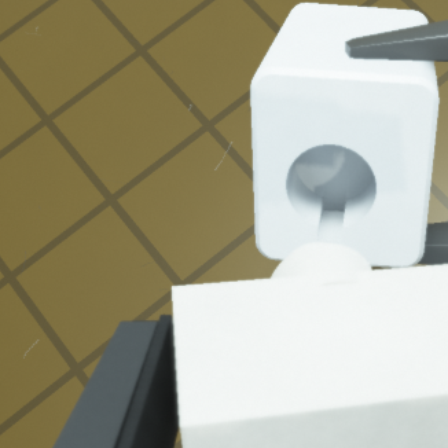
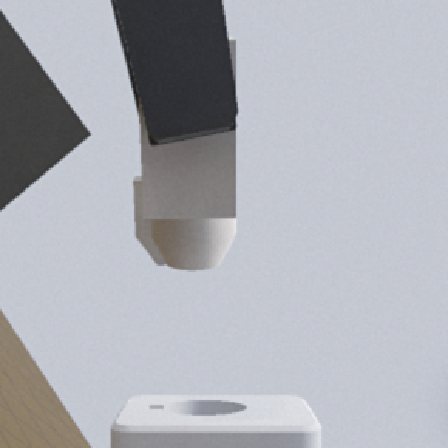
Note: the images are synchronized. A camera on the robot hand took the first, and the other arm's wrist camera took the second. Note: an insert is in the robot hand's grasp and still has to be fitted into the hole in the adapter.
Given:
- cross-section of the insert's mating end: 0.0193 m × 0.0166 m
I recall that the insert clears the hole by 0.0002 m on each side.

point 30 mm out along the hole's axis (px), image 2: (204, 255)
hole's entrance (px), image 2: (204, 407)
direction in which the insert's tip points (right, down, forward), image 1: [-0.26, -0.54, 0.80]
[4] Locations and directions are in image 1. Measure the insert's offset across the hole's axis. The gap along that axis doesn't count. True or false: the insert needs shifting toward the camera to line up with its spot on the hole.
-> True
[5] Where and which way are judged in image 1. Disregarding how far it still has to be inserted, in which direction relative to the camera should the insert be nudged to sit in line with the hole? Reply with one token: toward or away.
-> toward
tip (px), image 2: (193, 263)
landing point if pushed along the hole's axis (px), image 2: (193, 406)
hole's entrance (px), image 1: (331, 187)
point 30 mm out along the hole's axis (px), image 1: (316, 265)
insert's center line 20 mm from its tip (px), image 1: (341, 345)
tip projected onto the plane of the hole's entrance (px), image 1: (329, 197)
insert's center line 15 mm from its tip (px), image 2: (192, 186)
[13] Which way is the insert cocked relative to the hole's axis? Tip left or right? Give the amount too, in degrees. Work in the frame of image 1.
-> 15° left
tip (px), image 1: (315, 272)
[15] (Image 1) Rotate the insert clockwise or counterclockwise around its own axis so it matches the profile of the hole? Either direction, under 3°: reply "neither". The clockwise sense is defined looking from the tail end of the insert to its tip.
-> neither
